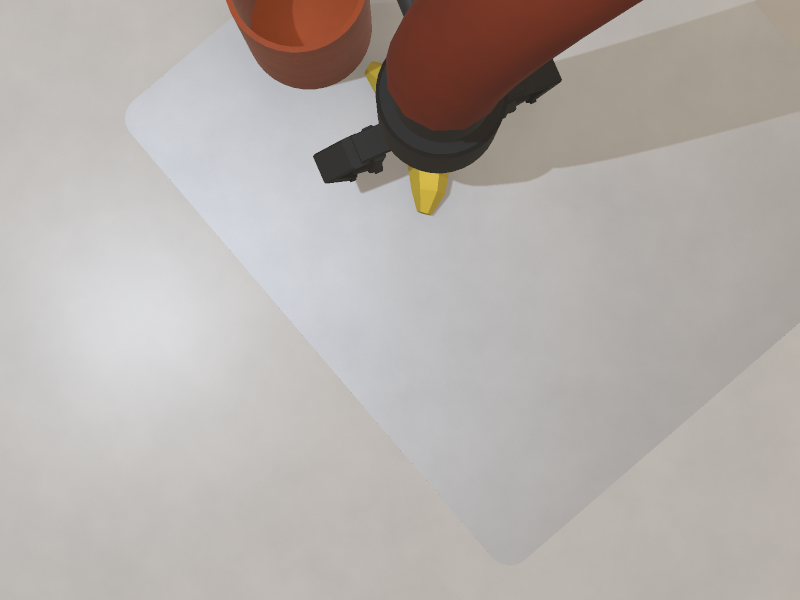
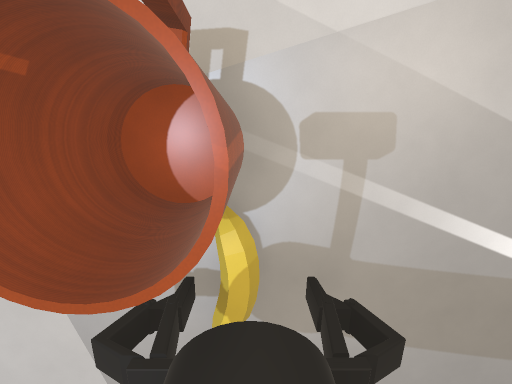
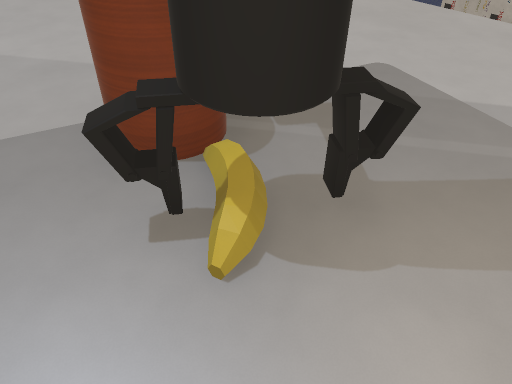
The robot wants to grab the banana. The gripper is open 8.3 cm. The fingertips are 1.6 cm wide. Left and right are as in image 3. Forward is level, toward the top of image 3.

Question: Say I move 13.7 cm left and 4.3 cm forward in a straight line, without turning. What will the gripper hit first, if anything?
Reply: The banana
